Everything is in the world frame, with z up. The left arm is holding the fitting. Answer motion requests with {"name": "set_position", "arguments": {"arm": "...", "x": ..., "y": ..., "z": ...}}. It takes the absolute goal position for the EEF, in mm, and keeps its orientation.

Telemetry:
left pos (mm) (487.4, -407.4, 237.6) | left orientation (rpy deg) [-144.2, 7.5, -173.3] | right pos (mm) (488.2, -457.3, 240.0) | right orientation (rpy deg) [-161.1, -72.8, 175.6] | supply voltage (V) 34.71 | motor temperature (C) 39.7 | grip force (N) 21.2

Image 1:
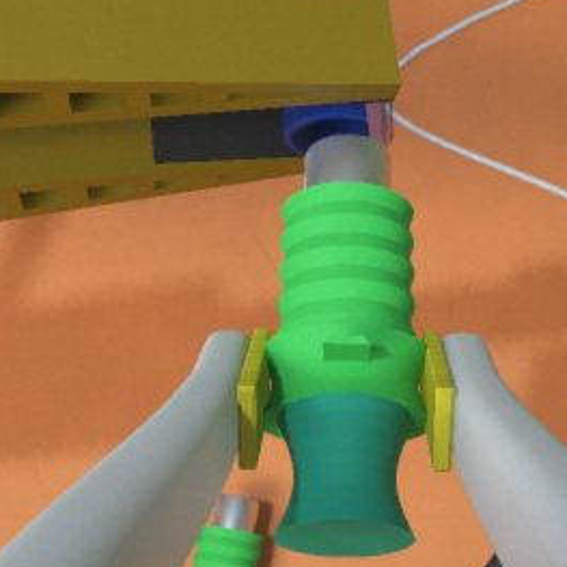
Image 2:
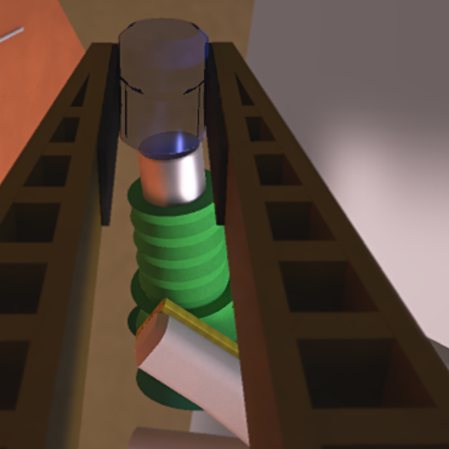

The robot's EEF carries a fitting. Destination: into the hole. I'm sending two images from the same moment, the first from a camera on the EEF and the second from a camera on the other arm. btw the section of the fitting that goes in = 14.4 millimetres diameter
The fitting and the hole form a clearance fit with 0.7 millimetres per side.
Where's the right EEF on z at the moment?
240.0
